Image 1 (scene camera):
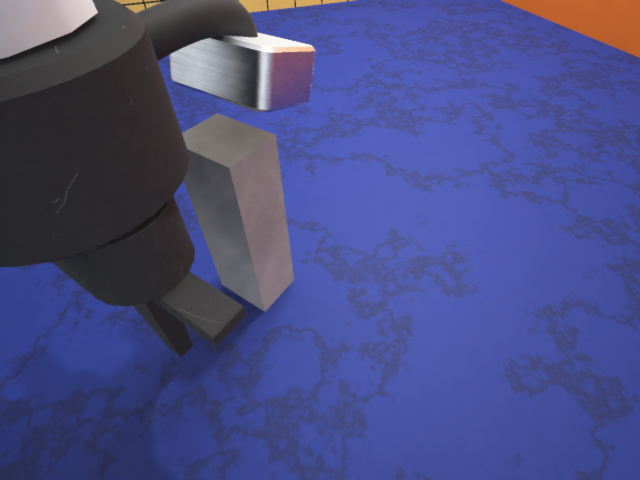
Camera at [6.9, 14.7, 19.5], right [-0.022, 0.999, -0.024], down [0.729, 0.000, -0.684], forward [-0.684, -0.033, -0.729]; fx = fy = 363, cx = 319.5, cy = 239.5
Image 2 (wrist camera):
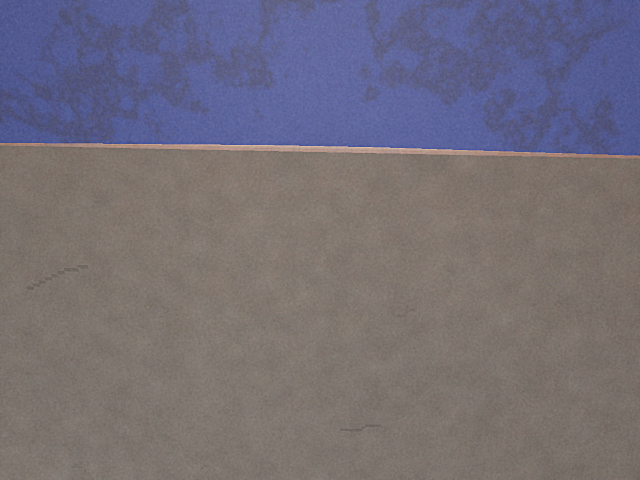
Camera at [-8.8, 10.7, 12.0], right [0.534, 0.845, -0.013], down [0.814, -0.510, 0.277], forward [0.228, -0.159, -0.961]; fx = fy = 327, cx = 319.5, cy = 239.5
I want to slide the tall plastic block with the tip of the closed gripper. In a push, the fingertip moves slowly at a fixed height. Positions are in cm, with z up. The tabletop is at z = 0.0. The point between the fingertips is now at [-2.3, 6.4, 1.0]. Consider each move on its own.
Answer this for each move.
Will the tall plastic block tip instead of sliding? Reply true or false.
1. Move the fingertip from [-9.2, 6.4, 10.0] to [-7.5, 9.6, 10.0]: true
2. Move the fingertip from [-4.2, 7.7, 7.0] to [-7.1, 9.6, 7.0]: true
